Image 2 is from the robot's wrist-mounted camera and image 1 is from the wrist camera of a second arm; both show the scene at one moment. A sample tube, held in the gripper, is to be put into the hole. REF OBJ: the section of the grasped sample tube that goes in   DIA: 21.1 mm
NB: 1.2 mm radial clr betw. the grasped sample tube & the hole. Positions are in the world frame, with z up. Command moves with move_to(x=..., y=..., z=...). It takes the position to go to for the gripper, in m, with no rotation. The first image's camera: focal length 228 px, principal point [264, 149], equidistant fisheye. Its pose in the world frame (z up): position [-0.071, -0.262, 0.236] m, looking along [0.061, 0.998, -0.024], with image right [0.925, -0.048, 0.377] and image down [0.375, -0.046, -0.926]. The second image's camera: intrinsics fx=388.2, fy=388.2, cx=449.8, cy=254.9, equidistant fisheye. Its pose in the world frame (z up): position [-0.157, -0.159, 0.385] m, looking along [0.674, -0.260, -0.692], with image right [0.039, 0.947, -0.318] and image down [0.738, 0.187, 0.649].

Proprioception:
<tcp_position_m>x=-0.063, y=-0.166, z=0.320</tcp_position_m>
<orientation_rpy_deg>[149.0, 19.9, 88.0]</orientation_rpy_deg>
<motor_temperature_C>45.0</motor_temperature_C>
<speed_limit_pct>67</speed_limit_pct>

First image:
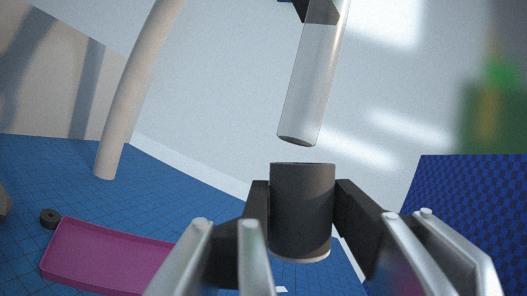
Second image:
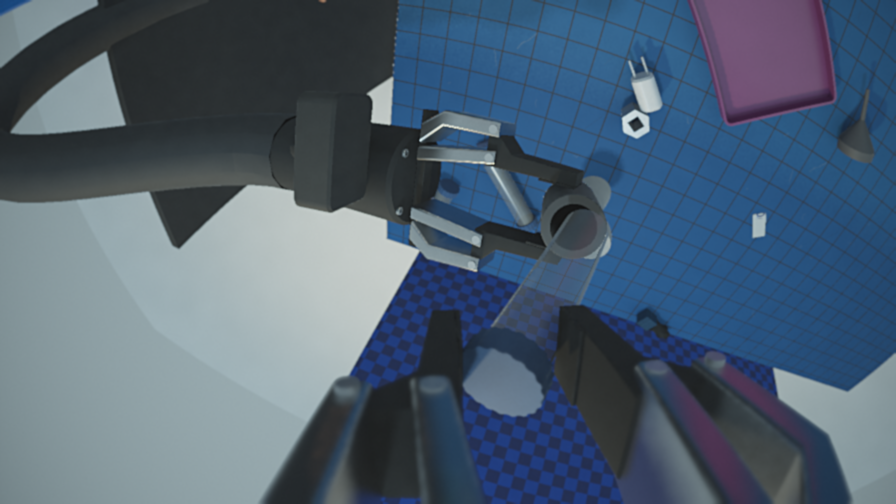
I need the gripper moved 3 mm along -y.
move_to(x=-0.063, y=-0.169, z=0.320)
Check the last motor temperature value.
45.0 C
